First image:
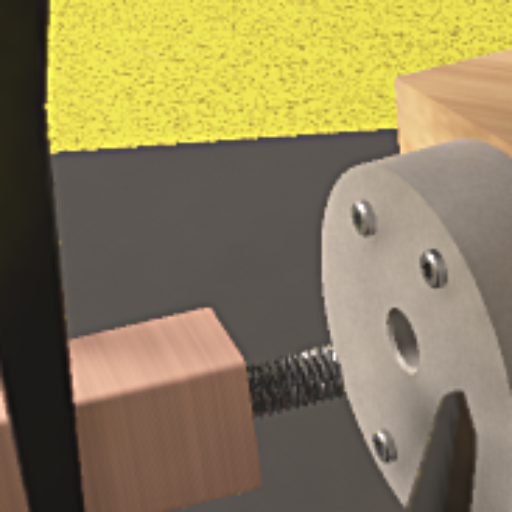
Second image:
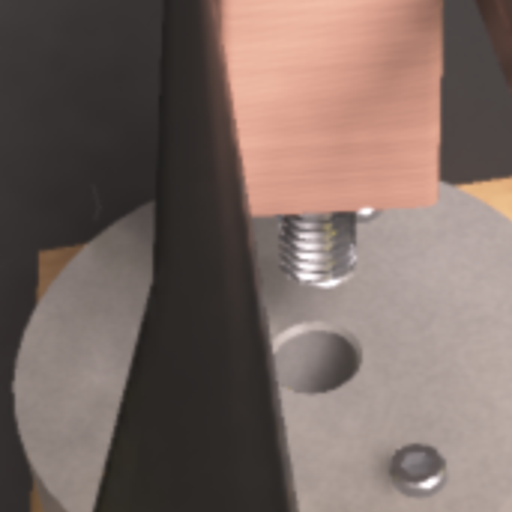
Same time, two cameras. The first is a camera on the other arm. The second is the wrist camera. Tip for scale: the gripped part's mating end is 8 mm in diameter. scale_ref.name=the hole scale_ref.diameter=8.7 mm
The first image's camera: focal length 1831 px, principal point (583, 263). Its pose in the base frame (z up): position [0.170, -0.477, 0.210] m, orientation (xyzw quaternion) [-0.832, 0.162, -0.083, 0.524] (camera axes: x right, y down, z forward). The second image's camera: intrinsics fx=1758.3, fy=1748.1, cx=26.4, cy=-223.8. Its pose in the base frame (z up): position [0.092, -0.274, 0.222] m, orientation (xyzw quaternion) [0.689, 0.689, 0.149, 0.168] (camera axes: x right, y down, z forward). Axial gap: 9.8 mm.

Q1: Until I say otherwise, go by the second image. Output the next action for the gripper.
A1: Tilt the gripped part's rear end 8° to the left, pivoting on its tip. Shift the gripped part 2.2 mm to the left and 2.7 mm toward the viewer. Then guide it straight in.
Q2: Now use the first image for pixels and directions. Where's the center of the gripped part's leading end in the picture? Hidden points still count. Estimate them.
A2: (336, 371)
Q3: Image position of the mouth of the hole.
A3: (402, 340)
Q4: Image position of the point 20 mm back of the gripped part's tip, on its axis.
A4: (199, 404)
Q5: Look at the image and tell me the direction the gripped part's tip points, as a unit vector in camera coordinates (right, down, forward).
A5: [0.91, -0.21, 0.36]
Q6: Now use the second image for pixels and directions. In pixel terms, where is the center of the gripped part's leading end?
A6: (317, 263)
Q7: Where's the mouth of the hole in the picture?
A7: (313, 357)
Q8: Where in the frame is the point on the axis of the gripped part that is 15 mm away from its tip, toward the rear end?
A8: (316, 144)
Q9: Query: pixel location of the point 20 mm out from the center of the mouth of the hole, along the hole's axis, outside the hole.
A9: (283, 206)
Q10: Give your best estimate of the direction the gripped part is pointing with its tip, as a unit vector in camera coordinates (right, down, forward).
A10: [0.08, 0.90, 0.43]
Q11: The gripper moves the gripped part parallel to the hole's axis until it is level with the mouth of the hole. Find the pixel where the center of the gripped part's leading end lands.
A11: (331, 334)
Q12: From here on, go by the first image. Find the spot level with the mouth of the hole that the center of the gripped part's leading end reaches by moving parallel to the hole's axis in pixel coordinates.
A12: (397, 351)
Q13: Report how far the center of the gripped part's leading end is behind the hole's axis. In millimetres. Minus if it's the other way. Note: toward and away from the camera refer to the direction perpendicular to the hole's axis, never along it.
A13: +3.3
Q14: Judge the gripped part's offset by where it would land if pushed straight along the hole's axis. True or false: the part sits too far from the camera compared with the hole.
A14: True
